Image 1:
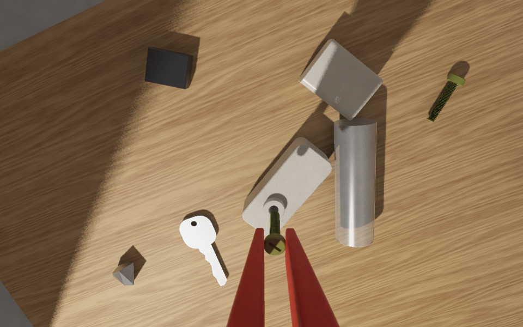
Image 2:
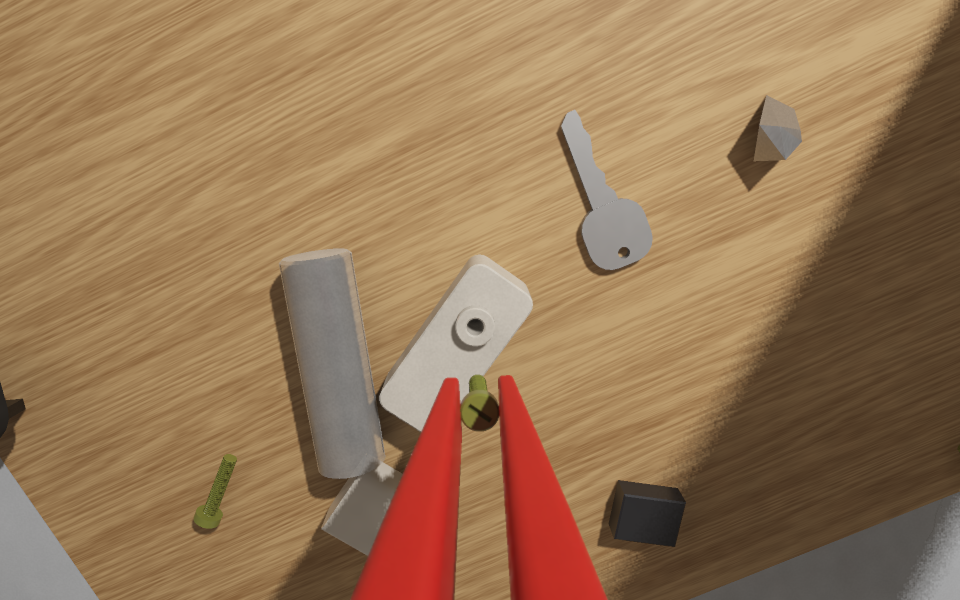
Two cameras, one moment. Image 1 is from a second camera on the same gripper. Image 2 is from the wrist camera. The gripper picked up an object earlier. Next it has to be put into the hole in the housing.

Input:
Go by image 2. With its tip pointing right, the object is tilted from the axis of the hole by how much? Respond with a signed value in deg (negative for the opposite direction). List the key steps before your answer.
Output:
Tip at (477, 382)
20 mm back along its center line: (479, 403)
If it were straight, that would be at (477, 410)
The difference has a component of 1.3 px right
At about 4.01 px/mm, that's 1.3 / 4.01 = 0.3 mm
Its back end leans asin(0.3 / 20) = 1° that way, so its tip points left
Answer: -1
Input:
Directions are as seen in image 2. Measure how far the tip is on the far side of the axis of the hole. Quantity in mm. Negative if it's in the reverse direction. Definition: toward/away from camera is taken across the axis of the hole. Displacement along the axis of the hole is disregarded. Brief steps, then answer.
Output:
Image 2: tip at (477, 382), hole at (475, 327)
Image 1: tip at (274, 215), hole at (273, 210)
Let g be the gap along the axis, d the offset away from image 2's camera, and s the offset to the right in image 2
s ≈ 0.5 mm
In image 2 it looks 15.3 mm out along the axis: 0.27 g + 0.96 d = 15.3
In image 1 it looks 2.4 mm out along the axis: 0.41 g - 0.91 d - 0.08 s = 2.4
Solving: g = 25.4 mm, d = 8.8 mm
Answer: +8.8
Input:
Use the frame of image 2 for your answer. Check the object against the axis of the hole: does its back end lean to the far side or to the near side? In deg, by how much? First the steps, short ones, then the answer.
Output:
Tip at (477, 382)
20 mm back along its center line: (479, 403)
If it were straight, that would be at (477, 410)
The difference has a component of 6.4 px to the near side
At about 3.76 px/mm, that's 6.4 / 3.76 = 1.7 mm
Its back end leans asin(1.7 / 20) = 5° that way, so its tip points to the far side
Answer: near side, 5 deg
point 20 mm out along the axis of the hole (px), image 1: (274, 226)
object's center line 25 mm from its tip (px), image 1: (274, 243)
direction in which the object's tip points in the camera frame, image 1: [0.04, -0.37, 0.93]
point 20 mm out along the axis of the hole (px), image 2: (475, 346)
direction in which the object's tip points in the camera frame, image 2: [-0.02, -0.15, 0.99]
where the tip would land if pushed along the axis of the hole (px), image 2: (477, 354)
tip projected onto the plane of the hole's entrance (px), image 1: (273, 195)
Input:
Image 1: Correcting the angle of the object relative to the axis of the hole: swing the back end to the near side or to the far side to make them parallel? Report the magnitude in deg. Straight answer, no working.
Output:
near side, 5 deg
